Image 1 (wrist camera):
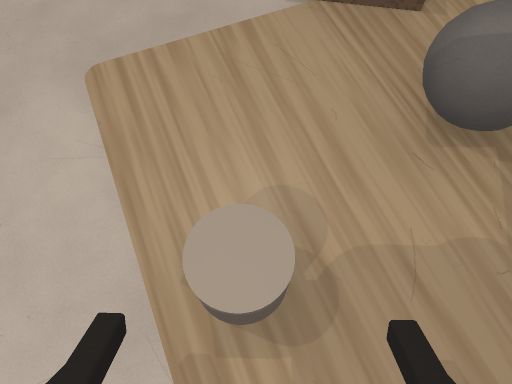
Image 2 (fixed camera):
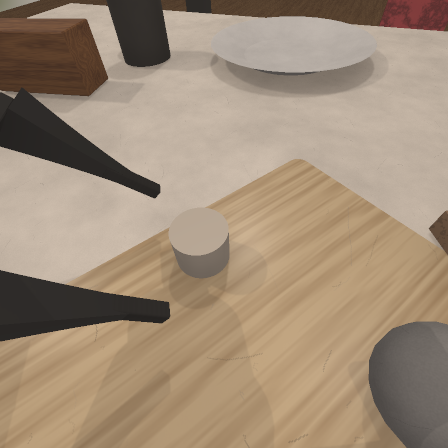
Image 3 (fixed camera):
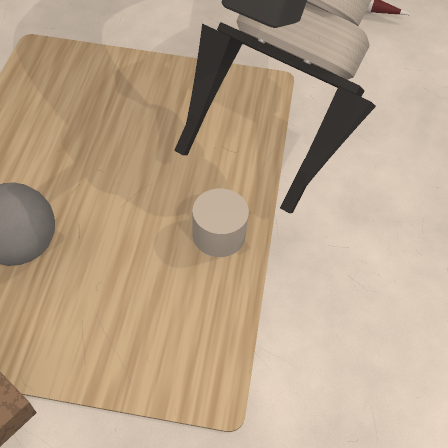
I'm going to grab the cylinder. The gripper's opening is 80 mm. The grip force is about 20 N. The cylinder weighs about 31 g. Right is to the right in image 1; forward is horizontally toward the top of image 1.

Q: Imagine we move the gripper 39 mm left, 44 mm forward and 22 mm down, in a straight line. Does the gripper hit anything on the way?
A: Yes

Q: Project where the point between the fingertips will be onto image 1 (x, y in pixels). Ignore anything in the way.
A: (160, 218)

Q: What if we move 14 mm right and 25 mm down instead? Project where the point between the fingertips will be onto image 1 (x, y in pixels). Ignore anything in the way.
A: (295, 335)

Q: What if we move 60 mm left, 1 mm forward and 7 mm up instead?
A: (49, 321)

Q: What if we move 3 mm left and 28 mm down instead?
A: (248, 335)
